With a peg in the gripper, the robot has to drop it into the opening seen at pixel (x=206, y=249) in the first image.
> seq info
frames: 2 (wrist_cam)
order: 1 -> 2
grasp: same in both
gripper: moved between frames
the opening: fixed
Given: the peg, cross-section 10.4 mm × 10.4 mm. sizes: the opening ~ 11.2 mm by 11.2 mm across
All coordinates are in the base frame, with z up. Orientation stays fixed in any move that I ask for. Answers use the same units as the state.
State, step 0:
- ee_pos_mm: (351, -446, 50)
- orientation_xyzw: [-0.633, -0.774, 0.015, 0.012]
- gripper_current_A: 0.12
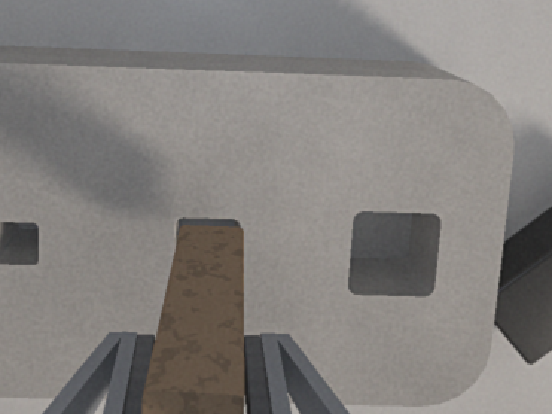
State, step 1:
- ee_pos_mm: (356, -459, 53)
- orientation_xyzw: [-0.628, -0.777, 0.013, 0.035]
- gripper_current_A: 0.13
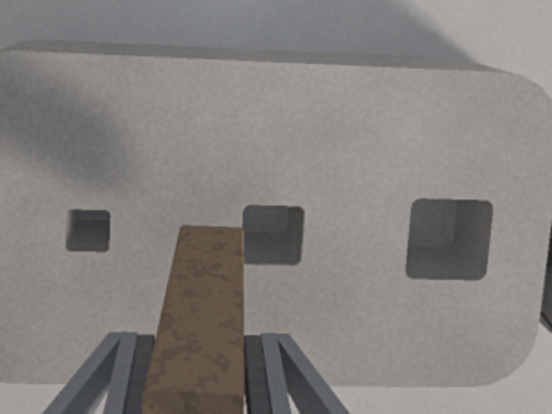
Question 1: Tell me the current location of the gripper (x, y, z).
(356, -459, 53)
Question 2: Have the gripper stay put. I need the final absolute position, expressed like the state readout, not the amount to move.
(356, -459, 53)
